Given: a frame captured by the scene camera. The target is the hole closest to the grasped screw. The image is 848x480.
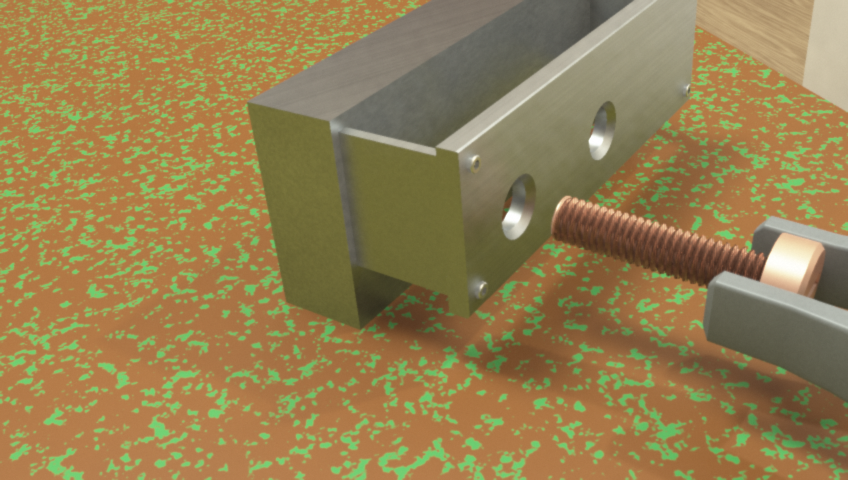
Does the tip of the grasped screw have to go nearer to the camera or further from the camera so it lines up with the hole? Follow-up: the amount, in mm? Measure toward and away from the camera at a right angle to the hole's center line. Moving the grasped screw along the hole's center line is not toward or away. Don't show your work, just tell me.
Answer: nearer, 2 mm

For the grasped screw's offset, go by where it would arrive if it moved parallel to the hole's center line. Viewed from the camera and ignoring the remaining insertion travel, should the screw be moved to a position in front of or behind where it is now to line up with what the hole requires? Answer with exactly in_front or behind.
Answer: in_front

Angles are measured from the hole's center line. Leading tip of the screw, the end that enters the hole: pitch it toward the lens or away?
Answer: Away

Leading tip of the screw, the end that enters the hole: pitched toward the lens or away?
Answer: Toward the lens
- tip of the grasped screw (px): (560,217)
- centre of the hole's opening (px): (519,206)
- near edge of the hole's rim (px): (508,203)
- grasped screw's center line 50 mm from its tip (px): (761,279)
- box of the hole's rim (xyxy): [506, 181, 532, 231]
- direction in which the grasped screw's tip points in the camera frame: [-0.83, -0.29, 0.47]
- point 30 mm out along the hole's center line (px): (629,235)

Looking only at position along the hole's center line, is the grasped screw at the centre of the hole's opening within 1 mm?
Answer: no
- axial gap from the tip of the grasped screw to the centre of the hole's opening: 11 mm
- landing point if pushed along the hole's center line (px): (522,207)
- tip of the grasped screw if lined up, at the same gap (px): (557,216)
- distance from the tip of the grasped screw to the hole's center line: 2 mm
